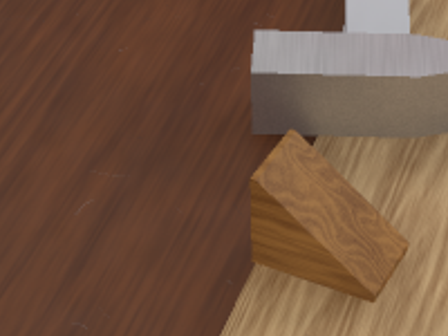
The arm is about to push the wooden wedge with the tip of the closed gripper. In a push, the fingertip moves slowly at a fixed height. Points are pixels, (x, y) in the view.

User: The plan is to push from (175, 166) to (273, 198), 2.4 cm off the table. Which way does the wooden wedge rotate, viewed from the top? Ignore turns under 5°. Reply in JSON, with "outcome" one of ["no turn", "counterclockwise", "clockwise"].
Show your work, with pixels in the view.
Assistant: In the view, it goes mostly right.
The center of mass is at (314, 222). Projected to the push's height, it's at (315, 190).
The push's line passes below the center of mass.
Pushing right, below the center of mass, turns it counterclockwise.
Answer: {"outcome": "counterclockwise"}
